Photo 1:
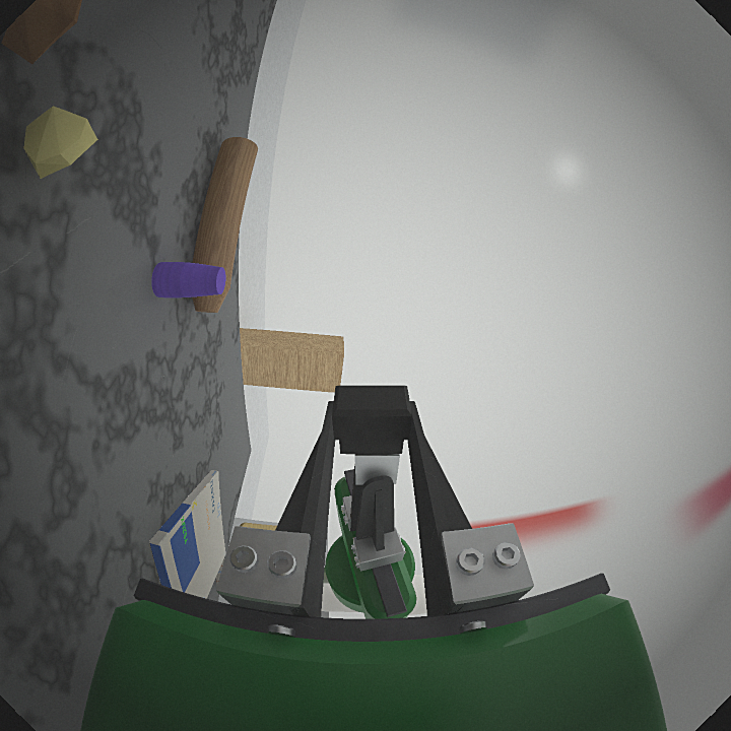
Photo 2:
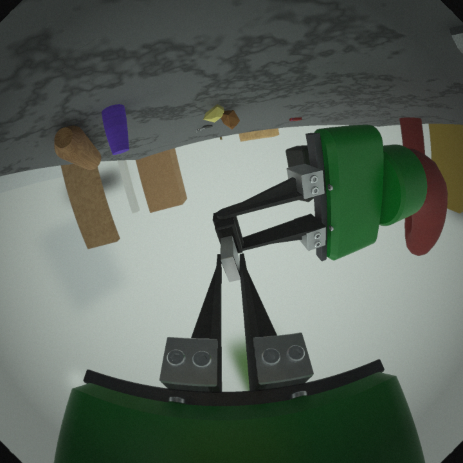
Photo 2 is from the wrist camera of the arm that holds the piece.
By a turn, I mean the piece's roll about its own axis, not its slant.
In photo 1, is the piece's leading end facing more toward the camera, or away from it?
Toward
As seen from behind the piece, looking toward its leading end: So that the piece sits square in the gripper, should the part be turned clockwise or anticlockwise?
Clockwise
